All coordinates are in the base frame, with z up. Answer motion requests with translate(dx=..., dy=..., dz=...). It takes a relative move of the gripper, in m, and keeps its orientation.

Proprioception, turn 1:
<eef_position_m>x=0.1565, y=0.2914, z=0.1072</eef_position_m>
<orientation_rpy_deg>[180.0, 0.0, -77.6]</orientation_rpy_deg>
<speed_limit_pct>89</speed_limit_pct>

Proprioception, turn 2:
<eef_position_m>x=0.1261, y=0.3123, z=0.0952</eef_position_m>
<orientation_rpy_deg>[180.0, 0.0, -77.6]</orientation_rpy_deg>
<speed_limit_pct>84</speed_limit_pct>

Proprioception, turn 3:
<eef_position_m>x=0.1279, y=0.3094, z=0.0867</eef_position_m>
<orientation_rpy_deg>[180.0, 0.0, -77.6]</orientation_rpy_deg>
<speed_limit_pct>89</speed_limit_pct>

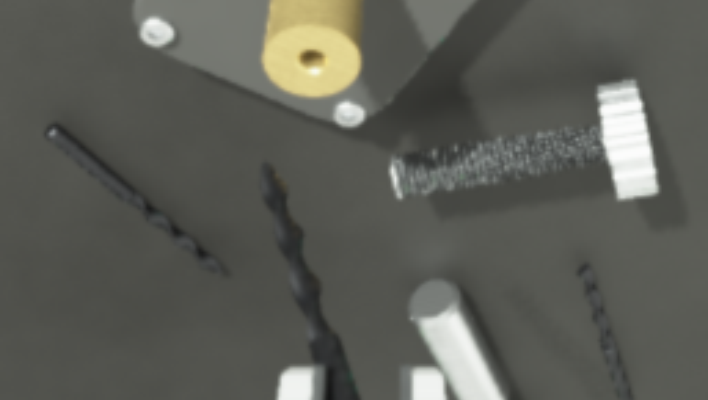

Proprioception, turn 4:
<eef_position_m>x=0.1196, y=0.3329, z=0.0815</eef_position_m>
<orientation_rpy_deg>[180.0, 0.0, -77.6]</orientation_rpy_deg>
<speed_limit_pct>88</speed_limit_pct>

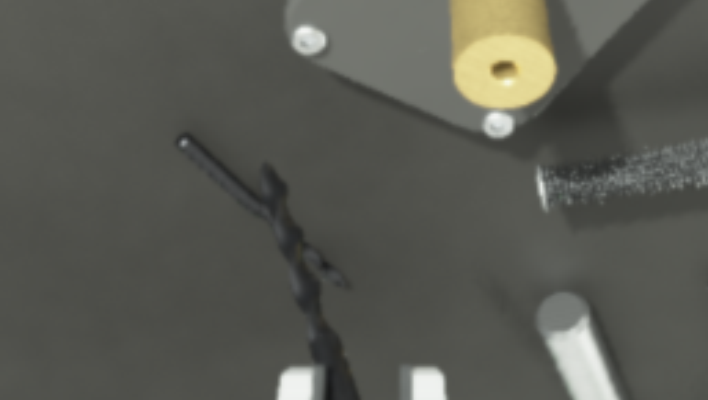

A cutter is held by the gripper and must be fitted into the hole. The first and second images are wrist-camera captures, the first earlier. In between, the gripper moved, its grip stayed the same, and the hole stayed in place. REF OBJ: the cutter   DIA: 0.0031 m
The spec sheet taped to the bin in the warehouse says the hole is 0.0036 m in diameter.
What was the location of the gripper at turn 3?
x=0.1279, y=0.3094, z=0.0867

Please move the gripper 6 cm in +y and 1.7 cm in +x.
translate(dx=0.0170, dy=0.0600, dz=0.0000)
